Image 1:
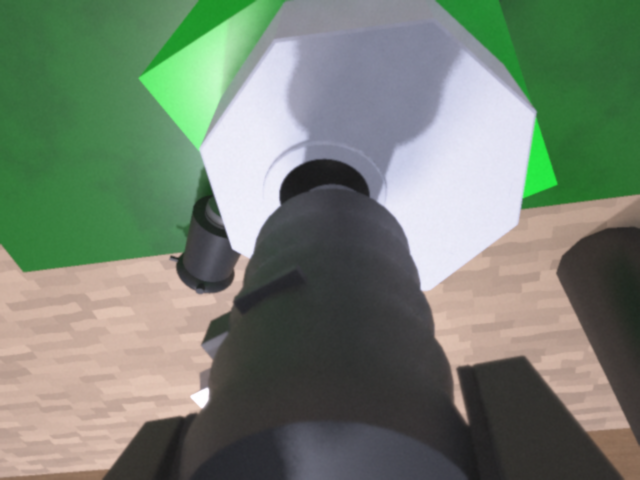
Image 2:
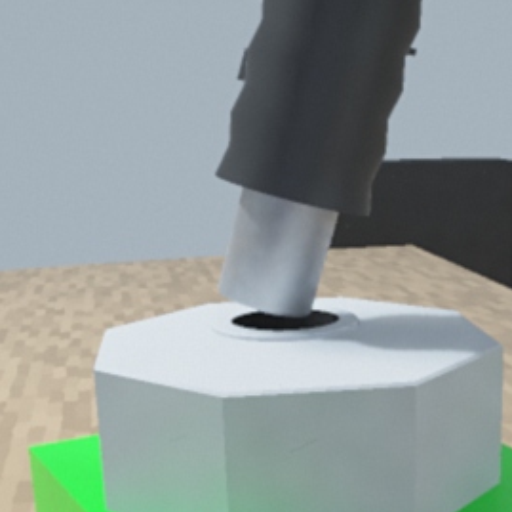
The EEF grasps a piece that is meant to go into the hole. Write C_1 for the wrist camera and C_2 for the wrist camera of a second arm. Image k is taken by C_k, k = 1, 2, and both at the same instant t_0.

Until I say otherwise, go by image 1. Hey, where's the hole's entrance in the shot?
x=324, y=198
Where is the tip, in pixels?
x=331, y=221
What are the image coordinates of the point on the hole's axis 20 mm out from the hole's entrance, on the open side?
x=322, y=249
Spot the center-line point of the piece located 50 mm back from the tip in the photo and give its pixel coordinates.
x=330, y=336
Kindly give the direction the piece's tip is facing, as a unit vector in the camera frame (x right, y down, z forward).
[0.03, -0.41, 0.91]
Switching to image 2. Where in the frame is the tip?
x=263, y=302
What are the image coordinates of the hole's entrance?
x=285, y=319
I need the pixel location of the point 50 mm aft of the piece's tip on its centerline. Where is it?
x=324, y=72
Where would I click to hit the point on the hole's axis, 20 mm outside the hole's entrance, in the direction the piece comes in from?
x=282, y=226
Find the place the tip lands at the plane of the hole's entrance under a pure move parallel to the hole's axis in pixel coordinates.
x=264, y=321
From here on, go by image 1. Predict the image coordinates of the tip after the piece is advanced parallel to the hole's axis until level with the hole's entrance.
x=331, y=211
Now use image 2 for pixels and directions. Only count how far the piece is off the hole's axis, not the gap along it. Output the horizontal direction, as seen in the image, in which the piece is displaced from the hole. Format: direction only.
left
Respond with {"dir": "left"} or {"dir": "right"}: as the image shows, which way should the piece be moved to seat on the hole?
{"dir": "right"}
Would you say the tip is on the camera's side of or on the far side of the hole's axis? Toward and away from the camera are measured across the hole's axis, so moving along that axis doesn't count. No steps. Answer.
camera's side
